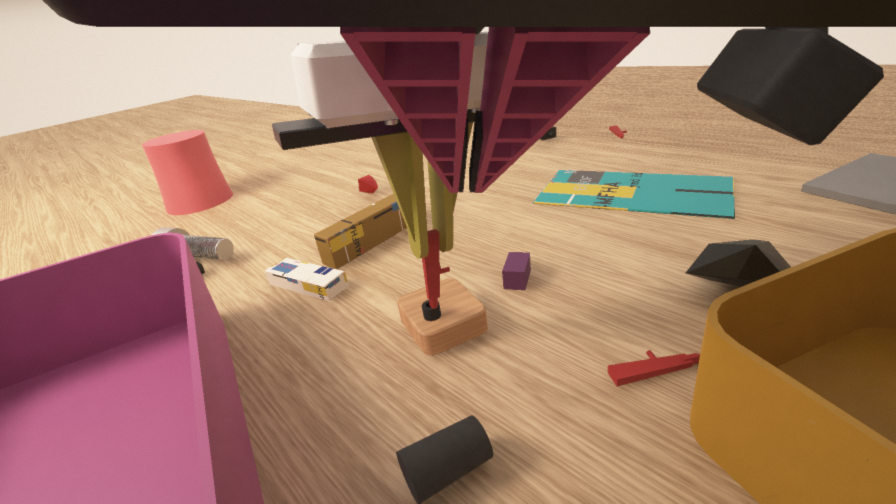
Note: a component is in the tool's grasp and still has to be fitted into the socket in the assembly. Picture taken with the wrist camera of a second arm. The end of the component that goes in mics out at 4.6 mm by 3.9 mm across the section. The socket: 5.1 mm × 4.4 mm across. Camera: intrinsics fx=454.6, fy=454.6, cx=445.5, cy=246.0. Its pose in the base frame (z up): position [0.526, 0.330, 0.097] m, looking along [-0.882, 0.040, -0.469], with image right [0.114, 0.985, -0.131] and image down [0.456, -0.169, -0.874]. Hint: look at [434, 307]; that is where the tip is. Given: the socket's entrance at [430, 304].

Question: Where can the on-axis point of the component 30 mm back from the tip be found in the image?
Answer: [430, 250]
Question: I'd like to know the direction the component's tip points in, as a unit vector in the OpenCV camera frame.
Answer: [0.05, 0.90, 0.44]
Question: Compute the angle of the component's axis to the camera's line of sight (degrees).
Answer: 56 degrees
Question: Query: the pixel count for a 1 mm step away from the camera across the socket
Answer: 1.2
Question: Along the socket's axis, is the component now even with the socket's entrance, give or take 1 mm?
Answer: Yes
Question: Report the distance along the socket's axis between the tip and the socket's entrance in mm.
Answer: 0.3 mm
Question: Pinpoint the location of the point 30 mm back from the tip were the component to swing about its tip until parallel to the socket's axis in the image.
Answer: [424, 252]
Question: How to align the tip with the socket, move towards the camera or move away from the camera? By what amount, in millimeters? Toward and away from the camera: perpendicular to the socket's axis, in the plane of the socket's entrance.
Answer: Away, 3.2 mm
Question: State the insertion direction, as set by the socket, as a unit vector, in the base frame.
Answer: [0.00, 0.00, -1.00]
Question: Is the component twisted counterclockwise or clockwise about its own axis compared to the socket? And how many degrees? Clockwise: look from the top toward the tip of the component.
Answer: Hard to tell from this view: somewhere between 12 degrees clockwise and 30 degrees counterclockwise. I'd look again from closer, or from another side.
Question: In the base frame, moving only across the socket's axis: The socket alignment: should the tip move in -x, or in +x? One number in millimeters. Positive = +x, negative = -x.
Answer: -3.2
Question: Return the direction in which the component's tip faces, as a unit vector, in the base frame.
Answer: [0.03, -0.09, -1.00]
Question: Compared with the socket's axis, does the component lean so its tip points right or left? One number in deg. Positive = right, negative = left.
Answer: -5
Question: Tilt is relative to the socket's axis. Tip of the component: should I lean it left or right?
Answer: Right.
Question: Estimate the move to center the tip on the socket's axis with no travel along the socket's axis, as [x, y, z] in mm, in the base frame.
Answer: [-3.2, -1.5, 0.0]
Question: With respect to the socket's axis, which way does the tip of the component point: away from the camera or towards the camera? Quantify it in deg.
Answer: Towards, 1 degree
